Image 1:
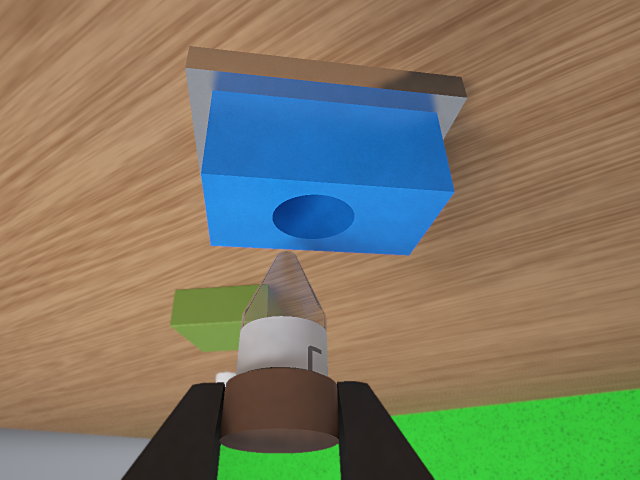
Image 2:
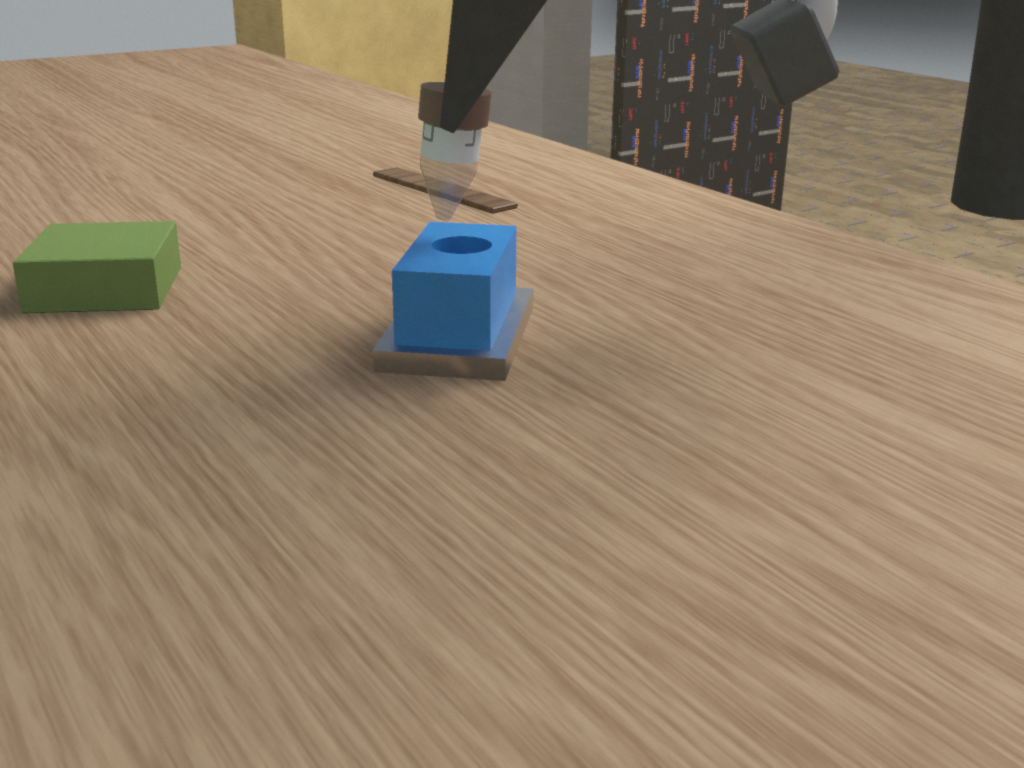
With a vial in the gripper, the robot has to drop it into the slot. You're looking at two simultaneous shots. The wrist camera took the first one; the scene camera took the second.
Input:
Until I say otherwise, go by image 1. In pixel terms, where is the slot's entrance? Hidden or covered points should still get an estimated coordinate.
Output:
(313, 218)
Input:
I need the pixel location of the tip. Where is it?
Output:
(286, 256)
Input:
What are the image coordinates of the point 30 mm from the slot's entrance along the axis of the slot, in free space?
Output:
(315, 318)
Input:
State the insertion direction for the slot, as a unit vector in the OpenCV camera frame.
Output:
[-0.03, -0.87, 0.49]
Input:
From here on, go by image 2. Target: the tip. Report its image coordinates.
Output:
(443, 218)
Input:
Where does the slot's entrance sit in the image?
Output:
(461, 244)
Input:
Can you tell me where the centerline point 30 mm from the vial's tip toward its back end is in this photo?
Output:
(450, 142)
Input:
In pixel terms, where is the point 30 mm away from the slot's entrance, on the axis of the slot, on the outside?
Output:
(461, 168)
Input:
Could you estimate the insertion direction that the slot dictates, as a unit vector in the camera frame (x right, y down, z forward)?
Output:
[-0.01, 0.91, 0.41]
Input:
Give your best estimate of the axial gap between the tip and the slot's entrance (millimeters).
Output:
8.2 mm
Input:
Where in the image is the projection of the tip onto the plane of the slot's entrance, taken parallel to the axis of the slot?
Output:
(443, 238)
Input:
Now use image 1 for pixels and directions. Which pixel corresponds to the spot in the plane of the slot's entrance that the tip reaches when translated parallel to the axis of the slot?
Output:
(287, 232)
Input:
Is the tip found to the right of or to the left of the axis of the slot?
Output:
Left
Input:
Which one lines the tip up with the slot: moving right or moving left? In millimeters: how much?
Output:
Right, 7.8 mm
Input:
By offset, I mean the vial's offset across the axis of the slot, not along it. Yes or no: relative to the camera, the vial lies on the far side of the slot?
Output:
Yes
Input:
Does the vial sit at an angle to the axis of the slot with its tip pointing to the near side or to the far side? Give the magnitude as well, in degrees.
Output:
Far side, 6.4 degrees
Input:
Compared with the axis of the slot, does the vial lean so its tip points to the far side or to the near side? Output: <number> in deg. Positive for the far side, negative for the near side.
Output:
6.4
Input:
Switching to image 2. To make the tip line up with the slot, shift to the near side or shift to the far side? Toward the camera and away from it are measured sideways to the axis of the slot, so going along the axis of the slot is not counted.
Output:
Near side
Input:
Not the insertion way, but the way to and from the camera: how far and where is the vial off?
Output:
8.4 mm too far from the camera
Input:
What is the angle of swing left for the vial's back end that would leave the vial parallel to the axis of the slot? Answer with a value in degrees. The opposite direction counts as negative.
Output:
6.5
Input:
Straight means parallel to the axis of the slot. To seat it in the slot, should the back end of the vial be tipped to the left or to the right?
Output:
left
